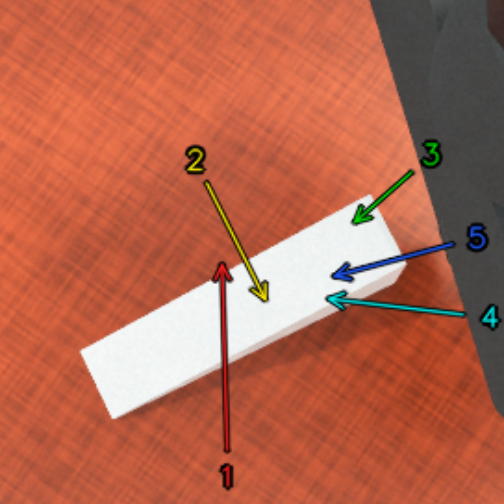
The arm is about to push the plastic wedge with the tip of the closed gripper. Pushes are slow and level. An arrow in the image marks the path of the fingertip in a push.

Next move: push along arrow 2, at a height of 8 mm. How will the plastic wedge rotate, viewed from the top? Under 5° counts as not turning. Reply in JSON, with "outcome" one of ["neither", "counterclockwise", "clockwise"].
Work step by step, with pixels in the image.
The push goes from [206, 182] to [265, 299].
In the image, it goes mostly down.
The center of mass is at [277, 293].
The push's line passes left of the center of mass.
Pushing down, left of the center of mass, turns it counterclockwise.
Answer: {"outcome": "counterclockwise"}
